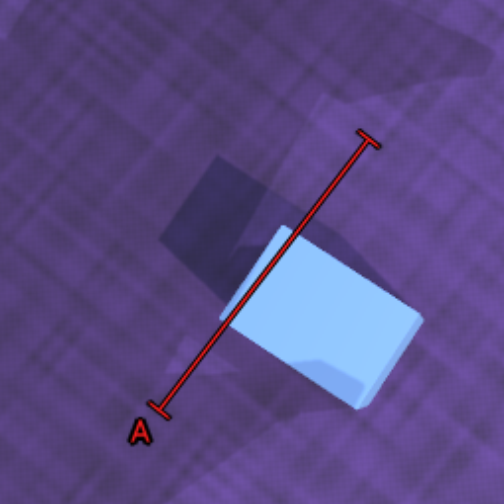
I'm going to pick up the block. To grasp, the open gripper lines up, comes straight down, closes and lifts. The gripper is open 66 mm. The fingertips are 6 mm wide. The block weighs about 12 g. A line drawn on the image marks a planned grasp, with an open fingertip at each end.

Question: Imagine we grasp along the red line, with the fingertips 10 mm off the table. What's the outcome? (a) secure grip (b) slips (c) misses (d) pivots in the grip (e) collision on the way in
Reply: a
